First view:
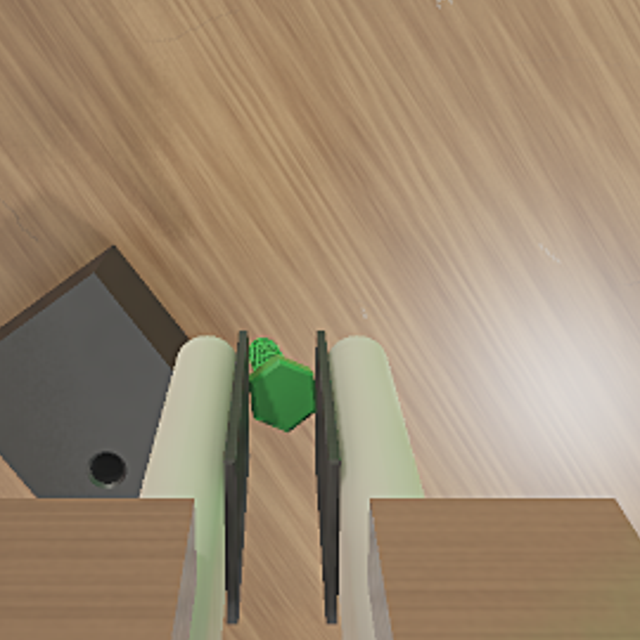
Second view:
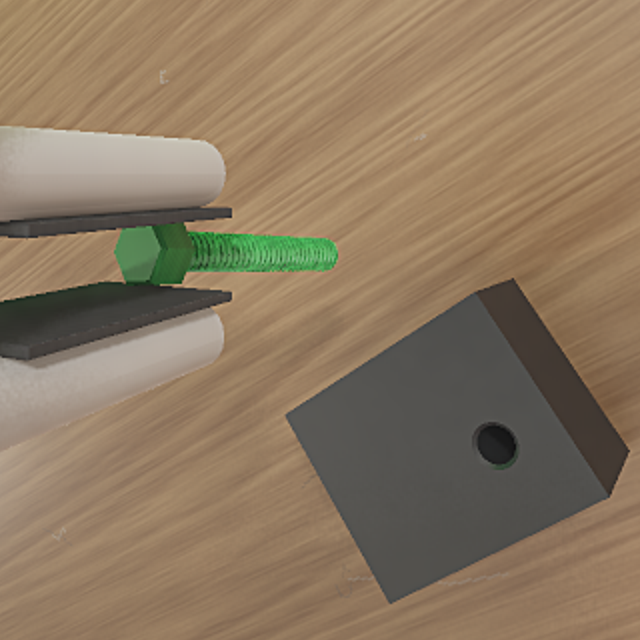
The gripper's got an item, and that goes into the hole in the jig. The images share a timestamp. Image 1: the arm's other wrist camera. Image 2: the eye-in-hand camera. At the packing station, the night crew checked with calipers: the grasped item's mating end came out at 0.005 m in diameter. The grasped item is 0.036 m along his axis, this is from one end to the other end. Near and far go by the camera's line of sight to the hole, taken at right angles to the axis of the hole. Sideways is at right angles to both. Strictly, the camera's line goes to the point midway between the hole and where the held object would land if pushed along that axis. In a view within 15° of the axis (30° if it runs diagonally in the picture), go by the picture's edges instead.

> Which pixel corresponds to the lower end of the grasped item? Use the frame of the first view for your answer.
[263, 352]
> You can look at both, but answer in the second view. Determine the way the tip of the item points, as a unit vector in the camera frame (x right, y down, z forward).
[0.62, 0.07, 0.79]
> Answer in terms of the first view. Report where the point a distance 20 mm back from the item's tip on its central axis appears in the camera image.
[273, 374]
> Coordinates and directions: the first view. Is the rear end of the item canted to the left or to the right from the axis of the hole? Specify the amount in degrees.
2° right
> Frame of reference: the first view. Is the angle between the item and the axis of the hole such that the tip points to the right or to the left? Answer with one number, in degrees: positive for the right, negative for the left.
-2
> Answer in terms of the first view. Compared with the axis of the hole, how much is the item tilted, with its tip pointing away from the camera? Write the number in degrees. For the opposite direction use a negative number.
10
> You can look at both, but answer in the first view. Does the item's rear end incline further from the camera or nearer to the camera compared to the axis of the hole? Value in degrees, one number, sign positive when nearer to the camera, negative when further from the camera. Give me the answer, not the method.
10
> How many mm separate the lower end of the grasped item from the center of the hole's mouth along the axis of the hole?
8.7 mm
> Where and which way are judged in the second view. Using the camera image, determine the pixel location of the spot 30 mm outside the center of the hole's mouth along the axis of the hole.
[424, 517]
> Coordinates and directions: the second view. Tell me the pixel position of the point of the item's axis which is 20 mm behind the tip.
[233, 252]
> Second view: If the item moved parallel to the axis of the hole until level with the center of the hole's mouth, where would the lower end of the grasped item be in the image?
[349, 251]
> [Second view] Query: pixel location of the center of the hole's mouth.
[495, 446]
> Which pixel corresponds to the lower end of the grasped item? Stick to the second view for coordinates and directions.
[325, 254]
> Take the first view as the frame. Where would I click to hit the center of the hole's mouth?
[106, 470]
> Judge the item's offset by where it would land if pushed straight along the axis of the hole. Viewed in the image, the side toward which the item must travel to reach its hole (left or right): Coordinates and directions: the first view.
Left
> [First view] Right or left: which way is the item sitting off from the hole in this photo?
right
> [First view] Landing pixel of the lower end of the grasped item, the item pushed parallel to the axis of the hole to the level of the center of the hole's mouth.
[262, 336]
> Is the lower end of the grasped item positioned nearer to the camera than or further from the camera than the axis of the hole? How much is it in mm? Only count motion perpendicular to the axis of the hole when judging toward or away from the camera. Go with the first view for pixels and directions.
28.3 mm nearer
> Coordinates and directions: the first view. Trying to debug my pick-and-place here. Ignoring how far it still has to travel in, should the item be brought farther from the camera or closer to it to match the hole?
Farther
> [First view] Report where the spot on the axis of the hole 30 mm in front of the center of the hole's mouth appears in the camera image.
[74, 562]
